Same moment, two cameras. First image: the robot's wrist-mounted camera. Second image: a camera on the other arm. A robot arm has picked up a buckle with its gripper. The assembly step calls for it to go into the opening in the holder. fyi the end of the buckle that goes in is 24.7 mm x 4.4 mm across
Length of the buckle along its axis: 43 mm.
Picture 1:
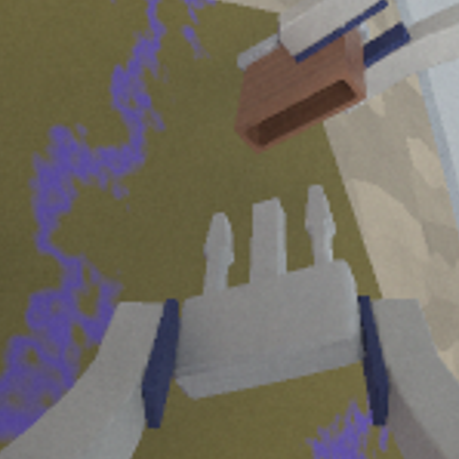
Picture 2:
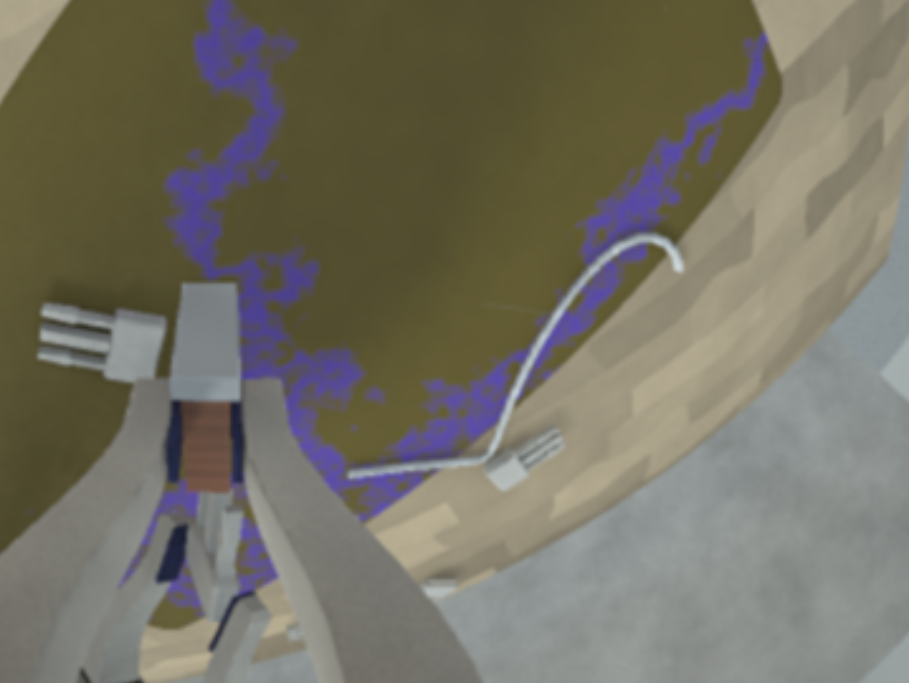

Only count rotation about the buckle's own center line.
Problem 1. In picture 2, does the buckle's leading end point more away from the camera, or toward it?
Toward
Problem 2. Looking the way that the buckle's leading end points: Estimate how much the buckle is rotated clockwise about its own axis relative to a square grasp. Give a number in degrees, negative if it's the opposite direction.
-18
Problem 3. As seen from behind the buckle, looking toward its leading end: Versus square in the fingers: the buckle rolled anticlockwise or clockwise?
Anticlockwise
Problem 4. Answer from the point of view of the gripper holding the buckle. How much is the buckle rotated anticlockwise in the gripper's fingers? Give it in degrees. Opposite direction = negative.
+18
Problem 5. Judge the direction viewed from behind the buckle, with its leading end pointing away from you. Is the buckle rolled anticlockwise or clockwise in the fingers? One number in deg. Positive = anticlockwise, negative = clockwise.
+18
